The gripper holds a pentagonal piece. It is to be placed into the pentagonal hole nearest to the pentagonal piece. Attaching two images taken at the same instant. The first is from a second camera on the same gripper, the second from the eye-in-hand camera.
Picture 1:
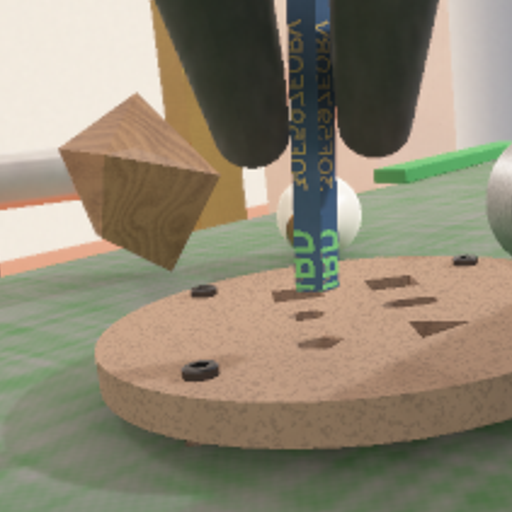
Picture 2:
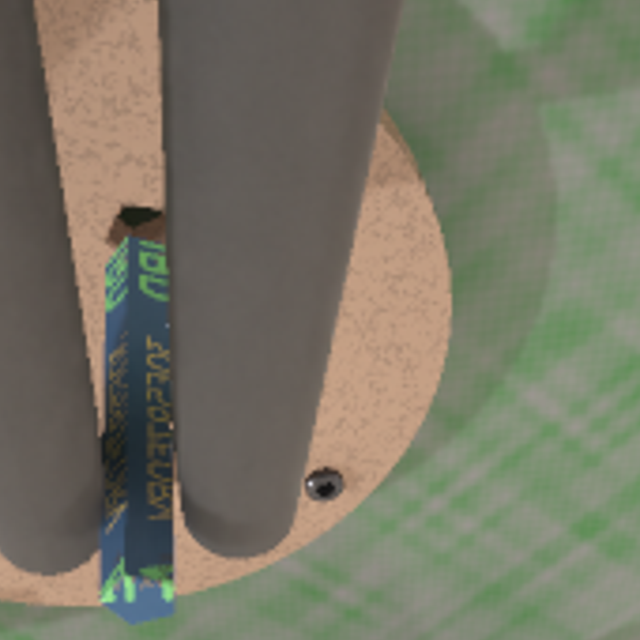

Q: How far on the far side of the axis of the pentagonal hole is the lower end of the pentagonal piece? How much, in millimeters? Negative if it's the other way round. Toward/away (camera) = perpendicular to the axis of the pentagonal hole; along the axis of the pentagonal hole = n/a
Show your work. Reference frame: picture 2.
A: Picture 2: tip at (140, 261), pentagonal hole at (140, 233)
Picture 1: tip at (315, 288), pentagonal hole at (318, 342)
Let g be the gap along the axis, d the offset away from picture 2's camera, and s the offset to the right in picture 2
s ≈ -0.4 mm
In picture 2 it looks 3.0 mm out along the axis: 0.56 g + 0.83 d = 3.0
In picture 1 it looks 8.7 mm out along the axis: 0.96 g + 0.29 d = 8.7
Solving: g = 10.0 mm, d = -3.1 mm
Answer: -3.1
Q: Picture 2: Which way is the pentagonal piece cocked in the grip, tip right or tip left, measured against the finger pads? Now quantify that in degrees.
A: right, 4°
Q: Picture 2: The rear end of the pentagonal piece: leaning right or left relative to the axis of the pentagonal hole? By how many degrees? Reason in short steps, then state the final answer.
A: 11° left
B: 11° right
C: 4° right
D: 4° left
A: Tip at (140, 261)
30 mm back along its center line: (140, 449)
If it were straight, that would be at (159, 442)
The difference has a component of 20.0 px left
At about 9.91 px/mm, that's 20.0 / 9.91 = 2.0 mm
Its rear end leans asin(2.0 / 30) = 4° that way, so its tip points right
Answer: D
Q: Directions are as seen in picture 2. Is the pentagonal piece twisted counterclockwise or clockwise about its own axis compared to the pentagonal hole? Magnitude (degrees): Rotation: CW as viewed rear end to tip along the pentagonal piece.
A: clockwise, 6°
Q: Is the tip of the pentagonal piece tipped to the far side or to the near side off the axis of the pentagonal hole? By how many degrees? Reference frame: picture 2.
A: near side, 2°
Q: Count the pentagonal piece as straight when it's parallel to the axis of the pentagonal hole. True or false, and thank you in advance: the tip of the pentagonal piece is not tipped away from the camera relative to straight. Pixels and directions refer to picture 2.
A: True
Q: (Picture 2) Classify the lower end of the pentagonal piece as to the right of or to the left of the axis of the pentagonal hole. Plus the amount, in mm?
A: left, 0.4 mm
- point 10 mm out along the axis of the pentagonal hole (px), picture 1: (312, 284)
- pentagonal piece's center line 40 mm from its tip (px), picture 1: (308, 36)
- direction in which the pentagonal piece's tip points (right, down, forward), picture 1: [0.01, 0.99, 0.17]
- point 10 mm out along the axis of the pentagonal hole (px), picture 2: (145, 284)
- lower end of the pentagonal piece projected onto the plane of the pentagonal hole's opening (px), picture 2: (134, 210)
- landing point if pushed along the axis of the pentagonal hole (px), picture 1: (321, 347)
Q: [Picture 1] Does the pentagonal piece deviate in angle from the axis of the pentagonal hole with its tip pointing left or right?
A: left
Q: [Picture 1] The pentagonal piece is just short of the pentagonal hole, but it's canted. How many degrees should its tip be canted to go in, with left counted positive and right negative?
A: -4°
